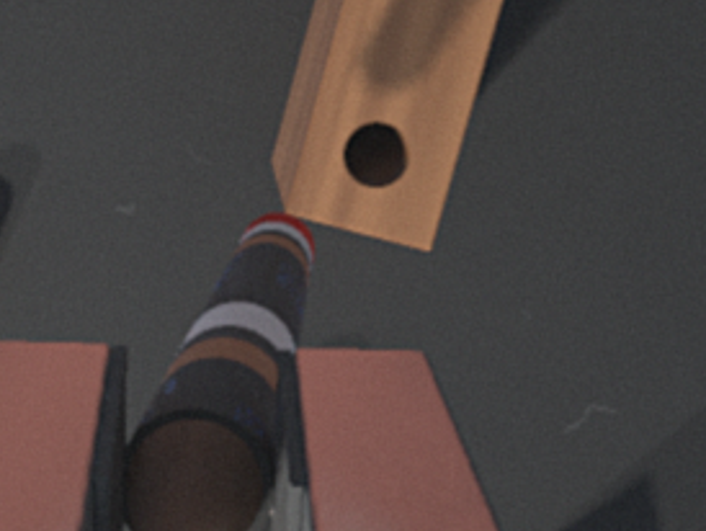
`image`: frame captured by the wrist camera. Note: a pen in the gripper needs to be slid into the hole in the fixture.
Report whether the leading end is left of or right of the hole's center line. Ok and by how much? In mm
16.5 mm left
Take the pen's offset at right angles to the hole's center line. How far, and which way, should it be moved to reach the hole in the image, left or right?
16.5 mm right
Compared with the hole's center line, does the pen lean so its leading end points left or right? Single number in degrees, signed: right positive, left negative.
5.3
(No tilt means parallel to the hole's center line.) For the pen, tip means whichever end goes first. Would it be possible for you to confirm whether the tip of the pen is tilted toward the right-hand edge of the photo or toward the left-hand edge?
It is tilted toward the right-hand edge.
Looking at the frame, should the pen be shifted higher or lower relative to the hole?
Higher
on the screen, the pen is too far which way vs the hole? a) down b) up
a
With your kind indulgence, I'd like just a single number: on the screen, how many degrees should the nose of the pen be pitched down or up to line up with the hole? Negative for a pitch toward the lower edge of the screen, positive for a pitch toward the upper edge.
+5.0°
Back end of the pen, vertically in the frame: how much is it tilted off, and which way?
5.0°, up
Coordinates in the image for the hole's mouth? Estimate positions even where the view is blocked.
(376, 155)
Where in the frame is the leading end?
(278, 247)
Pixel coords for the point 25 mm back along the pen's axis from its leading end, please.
(269, 272)
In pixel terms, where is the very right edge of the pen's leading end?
(307, 247)
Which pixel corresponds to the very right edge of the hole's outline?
(410, 155)
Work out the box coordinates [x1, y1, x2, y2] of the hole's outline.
[343, 121, 409, 188]
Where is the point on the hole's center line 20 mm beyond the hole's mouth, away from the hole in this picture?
(391, 176)
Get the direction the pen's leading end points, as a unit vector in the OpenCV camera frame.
[0.09, -0.02, 1.00]
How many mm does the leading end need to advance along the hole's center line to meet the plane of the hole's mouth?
Can't tell exactly from nearly end-on: about 5 to 30 mm. A look from the side would help.
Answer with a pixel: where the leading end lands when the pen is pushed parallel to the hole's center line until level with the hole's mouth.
(271, 214)
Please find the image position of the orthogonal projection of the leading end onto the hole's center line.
(395, 181)
